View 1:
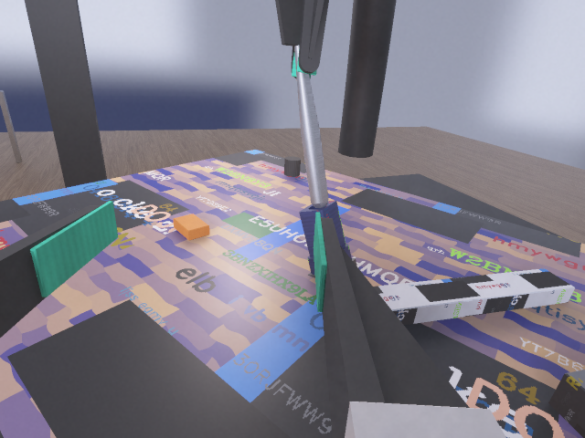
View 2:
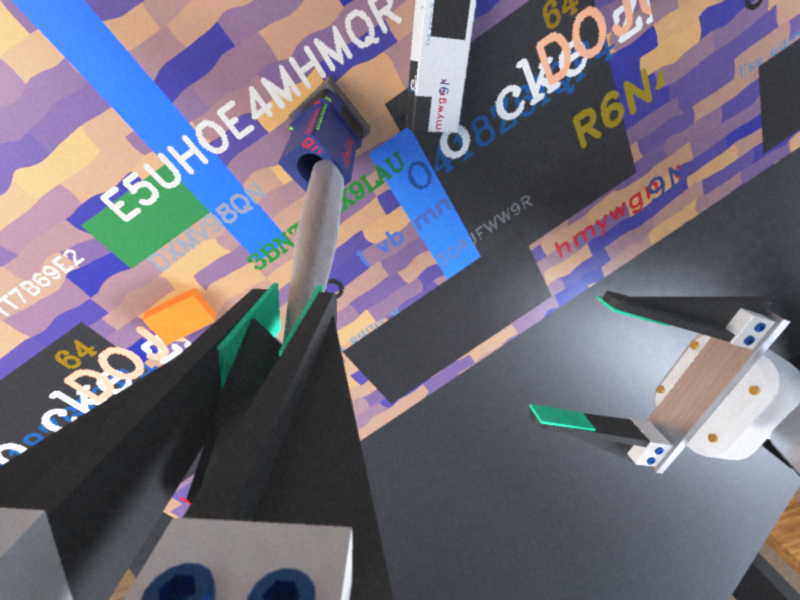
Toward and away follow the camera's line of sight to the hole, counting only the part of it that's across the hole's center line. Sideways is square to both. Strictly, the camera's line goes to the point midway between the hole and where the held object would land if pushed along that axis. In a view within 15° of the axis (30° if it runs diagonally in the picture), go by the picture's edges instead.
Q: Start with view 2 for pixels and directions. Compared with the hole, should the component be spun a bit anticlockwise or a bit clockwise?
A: anticlockwise

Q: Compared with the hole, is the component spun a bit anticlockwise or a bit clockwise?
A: clockwise

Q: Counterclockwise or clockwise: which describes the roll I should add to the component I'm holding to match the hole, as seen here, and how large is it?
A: Counterclockwise, 8°.

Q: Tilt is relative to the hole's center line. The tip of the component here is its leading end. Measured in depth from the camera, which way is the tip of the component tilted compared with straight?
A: Away from the camera

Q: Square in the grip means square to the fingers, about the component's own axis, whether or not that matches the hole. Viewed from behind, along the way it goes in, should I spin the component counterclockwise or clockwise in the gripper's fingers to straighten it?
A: clockwise

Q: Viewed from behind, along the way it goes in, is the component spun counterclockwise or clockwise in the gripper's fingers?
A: counterclockwise

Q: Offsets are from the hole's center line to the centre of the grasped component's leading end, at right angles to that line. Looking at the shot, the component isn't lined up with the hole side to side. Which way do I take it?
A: Left

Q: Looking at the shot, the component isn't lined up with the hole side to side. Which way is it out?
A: Right
